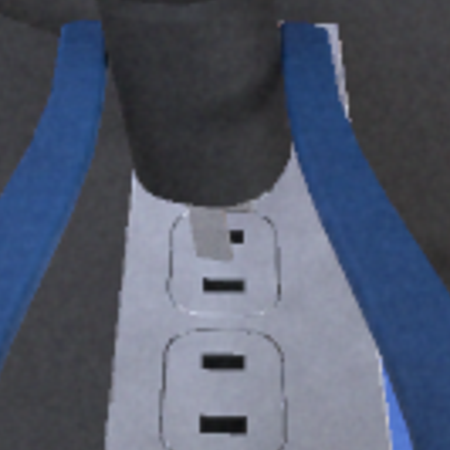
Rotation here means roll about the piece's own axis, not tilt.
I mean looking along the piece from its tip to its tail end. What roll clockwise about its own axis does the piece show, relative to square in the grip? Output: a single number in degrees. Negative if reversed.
-21
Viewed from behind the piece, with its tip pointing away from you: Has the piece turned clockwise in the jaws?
Yes
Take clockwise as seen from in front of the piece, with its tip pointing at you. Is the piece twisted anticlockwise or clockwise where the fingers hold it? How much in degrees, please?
21° anticlockwise
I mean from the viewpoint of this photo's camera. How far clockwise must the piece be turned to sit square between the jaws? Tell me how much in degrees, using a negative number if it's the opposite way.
-21
